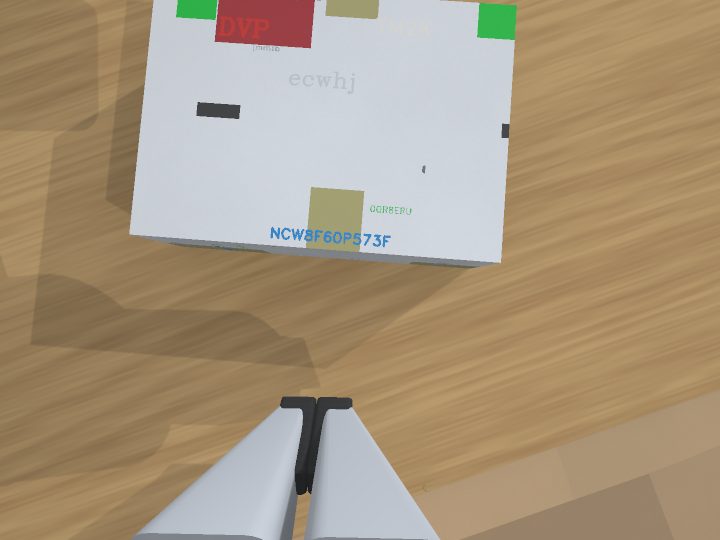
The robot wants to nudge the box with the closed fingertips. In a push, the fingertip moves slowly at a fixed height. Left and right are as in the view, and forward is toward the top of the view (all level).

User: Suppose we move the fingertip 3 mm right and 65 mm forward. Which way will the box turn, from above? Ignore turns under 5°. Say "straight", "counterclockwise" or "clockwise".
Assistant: straight
